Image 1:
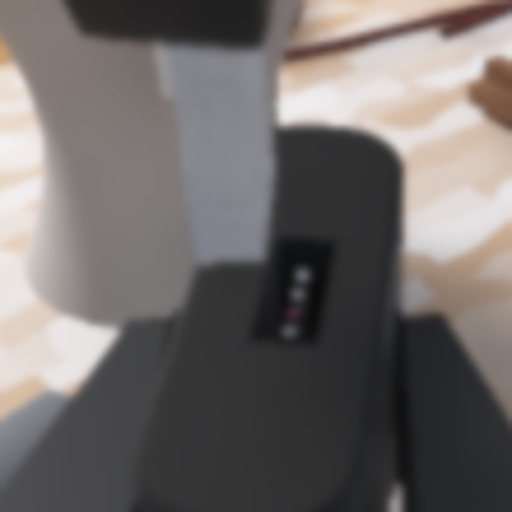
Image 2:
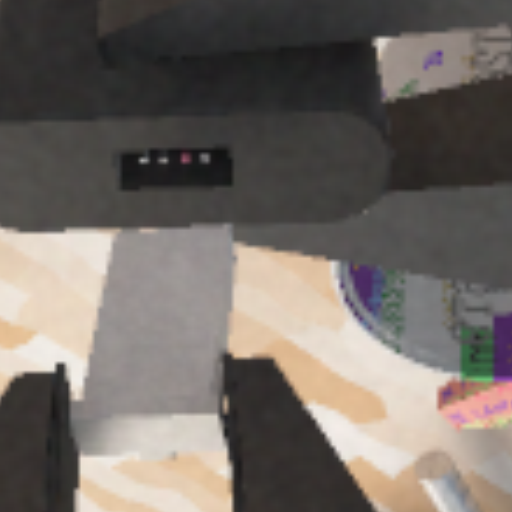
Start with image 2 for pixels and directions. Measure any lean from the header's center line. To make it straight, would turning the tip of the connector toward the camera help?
No
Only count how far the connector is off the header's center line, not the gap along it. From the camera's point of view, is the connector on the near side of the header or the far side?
The far side.
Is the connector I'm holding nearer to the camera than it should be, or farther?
It's farther than it should be.
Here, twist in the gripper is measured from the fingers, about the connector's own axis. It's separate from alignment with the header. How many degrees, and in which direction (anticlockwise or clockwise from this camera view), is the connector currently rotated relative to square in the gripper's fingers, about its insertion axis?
6.7°, anticlockwise
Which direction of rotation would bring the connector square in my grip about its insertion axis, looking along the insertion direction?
Clockwise
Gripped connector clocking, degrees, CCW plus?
+6.7°
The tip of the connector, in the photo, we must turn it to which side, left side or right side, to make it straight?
left
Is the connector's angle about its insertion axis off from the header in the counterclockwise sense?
Yes.
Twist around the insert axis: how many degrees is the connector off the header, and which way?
6.5°, counterclockwise
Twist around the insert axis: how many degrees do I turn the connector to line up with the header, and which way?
6.5°, clockwise
